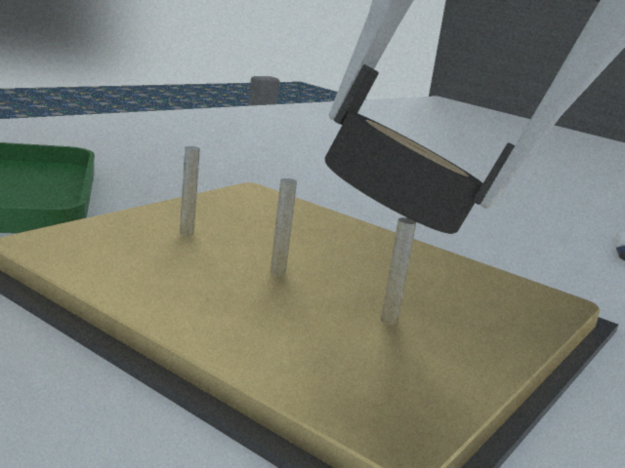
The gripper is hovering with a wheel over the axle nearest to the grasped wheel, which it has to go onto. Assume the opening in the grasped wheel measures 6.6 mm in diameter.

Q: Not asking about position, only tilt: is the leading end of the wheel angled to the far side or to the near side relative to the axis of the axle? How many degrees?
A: Near side, 8 deg
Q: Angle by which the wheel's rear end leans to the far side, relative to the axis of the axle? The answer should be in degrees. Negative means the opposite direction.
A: 8
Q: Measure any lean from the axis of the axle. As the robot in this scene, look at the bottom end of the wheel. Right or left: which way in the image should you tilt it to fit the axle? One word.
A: right
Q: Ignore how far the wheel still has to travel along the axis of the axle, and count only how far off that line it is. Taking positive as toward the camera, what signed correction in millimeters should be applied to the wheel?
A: -7 mm
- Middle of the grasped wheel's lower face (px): x=389, y=195
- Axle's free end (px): x=407, y=220
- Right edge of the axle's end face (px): x=416, y=222
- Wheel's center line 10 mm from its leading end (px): x=405, y=168
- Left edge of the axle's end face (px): x=398, y=219
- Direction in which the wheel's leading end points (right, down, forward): [-0.46, 0.85, 0.23]
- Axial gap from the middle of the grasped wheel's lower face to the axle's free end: 10 mm
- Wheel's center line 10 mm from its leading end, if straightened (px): x=394, y=166
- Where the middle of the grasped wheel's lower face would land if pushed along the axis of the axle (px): x=385, y=224
